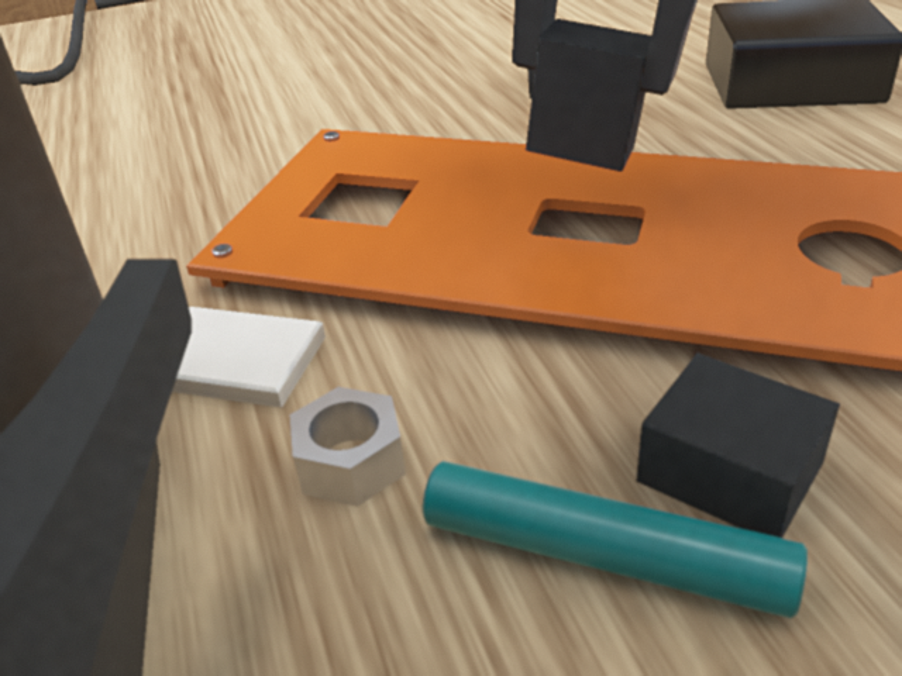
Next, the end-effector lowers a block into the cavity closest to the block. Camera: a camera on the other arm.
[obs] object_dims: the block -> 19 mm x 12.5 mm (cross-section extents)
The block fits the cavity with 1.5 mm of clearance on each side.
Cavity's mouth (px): [587, 220]
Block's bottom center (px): [580, 148]
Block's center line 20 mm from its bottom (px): [597, 45]
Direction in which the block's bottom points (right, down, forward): [-0.06, 0.78, 0.62]
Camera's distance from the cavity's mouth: 17.9 cm
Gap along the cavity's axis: 16.1 mm
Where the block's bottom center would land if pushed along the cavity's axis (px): [578, 221]
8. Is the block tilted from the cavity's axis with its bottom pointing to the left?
Yes
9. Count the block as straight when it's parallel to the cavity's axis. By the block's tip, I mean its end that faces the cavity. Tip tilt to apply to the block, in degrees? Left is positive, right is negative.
-7°
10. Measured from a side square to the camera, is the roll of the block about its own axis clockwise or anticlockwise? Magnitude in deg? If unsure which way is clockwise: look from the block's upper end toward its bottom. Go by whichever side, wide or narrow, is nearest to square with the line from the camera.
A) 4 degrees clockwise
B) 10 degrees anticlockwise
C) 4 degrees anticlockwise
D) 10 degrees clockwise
D
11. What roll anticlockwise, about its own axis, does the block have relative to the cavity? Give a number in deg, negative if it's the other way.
-3
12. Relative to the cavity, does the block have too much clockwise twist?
Yes.
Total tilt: 7 degrees
